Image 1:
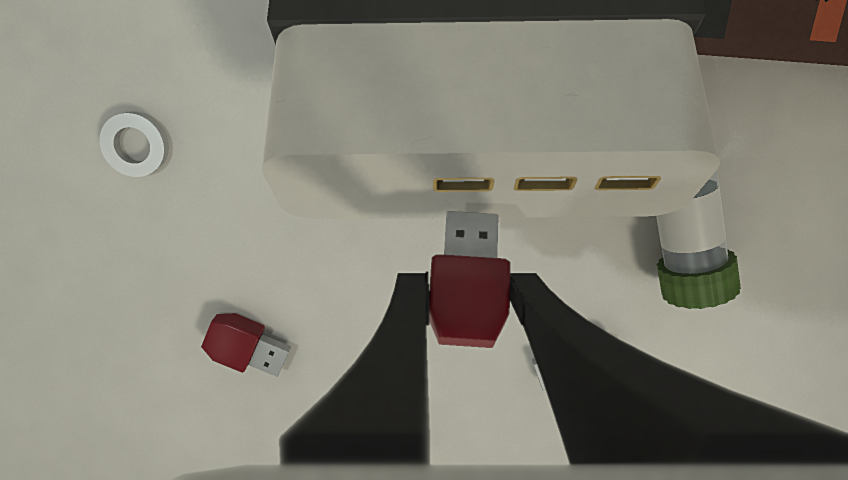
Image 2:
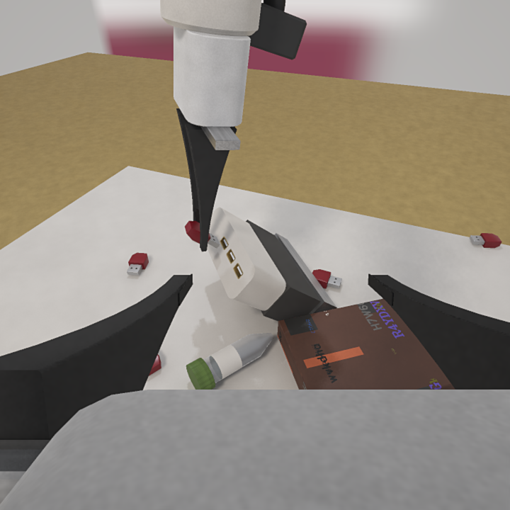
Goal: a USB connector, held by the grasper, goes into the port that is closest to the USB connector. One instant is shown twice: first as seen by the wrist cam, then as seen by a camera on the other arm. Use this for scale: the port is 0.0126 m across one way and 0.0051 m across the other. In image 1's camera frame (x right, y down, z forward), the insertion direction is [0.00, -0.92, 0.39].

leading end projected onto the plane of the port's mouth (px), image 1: [471, 188]
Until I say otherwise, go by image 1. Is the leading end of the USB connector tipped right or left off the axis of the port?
right
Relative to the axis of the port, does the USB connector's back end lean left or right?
left
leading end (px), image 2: [217, 242]
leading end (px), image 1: [471, 216]
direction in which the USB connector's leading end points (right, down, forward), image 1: [0.07, -0.92, 0.39]
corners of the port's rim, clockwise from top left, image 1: [436, 179], [490, 179], [489, 189], [436, 189]
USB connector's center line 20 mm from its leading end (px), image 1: [468, 297]
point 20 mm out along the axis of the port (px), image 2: [206, 234]
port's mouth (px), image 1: [463, 184]
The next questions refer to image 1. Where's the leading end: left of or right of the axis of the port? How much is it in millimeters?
right, 1.8 mm
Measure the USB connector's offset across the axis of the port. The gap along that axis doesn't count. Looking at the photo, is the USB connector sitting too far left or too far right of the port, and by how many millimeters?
Too far right, 1.8 mm
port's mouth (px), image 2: [224, 243]
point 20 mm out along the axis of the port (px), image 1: [465, 263]
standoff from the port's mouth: 7.3 mm
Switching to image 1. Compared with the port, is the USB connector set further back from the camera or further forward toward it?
Further back
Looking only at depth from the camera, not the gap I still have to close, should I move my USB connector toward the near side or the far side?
Toward the near side.
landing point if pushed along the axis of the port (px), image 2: [223, 245]
